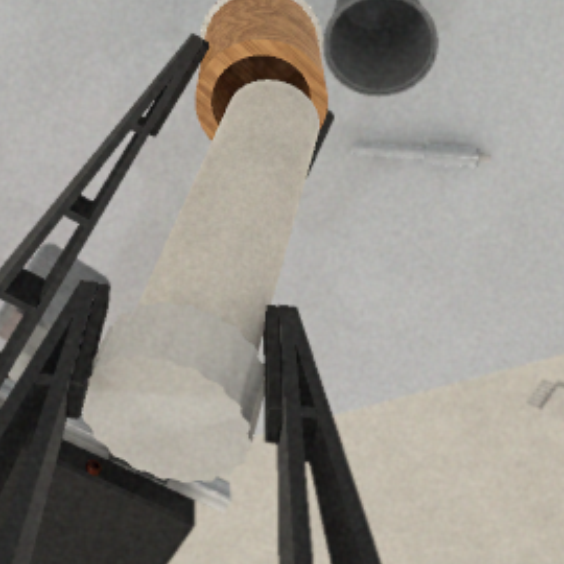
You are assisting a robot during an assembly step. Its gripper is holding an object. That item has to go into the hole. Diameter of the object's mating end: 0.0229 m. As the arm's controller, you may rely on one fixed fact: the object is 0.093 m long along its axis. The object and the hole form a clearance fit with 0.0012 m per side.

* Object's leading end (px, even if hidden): (273, 118)
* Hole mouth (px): (261, 102)
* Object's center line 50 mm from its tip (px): (226, 249)
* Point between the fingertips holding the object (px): (187, 304)
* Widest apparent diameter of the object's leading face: 84 px
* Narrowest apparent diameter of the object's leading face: 70 px
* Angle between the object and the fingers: 14 deg
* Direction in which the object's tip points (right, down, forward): [0.25, -0.49, 0.83]
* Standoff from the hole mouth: 7.9 mm
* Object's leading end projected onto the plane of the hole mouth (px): (273, 106)
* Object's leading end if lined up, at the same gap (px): (261, 114)
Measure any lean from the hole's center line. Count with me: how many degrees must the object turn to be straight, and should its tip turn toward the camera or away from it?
8 degrees, away from the camera.
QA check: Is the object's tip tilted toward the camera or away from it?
The tip is tilted 8° toward the camera.
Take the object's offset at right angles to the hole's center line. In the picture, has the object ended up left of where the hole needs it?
No
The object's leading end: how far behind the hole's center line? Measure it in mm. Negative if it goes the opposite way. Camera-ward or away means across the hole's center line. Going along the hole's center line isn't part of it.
1.1
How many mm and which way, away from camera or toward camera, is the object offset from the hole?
1.1 mm away from the camera.
